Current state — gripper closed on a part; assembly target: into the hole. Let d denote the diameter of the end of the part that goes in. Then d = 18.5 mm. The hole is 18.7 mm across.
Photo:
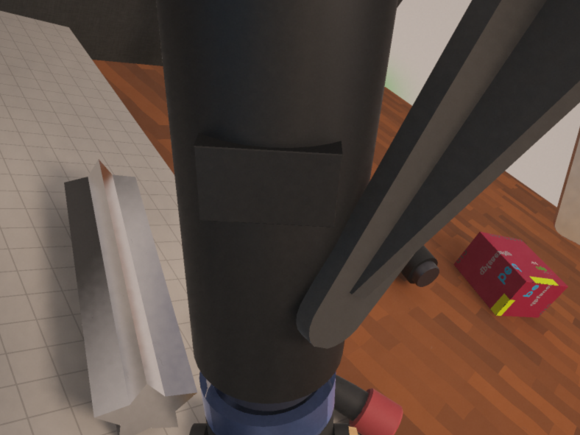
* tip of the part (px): [268, 365]
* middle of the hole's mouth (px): [268, 368]
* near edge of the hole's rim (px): [270, 415]
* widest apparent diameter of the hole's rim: 112 px
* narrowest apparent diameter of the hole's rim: 85 px
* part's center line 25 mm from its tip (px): [271, 247]
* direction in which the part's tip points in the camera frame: [-0.06, 0.79, 0.61]
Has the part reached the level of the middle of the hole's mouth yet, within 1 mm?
yes
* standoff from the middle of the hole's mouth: 1 mm
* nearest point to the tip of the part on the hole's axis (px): [267, 365]
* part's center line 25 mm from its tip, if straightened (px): [260, 242]
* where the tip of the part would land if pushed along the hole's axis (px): [268, 369]
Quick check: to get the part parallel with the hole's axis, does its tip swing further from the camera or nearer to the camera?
nearer
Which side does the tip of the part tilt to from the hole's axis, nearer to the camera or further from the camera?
further
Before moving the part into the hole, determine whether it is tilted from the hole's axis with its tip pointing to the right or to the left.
left
